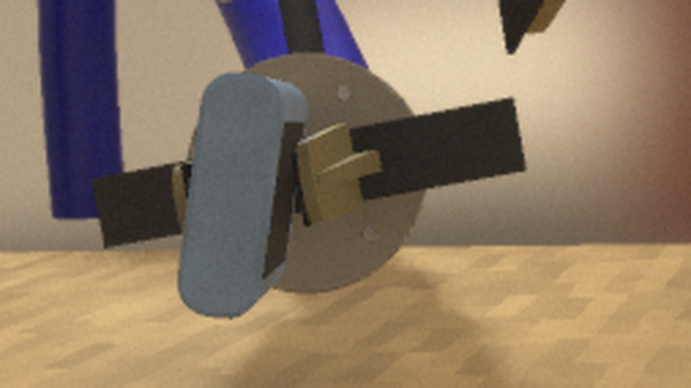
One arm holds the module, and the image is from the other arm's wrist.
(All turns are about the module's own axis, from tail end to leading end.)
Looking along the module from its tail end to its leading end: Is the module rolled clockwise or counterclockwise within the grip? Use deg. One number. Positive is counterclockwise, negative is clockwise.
19
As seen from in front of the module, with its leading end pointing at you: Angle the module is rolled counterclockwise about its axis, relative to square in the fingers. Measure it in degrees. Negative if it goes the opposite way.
-19
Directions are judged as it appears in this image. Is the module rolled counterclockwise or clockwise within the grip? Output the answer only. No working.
clockwise
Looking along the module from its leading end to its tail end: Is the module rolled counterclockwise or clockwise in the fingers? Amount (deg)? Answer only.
19° clockwise
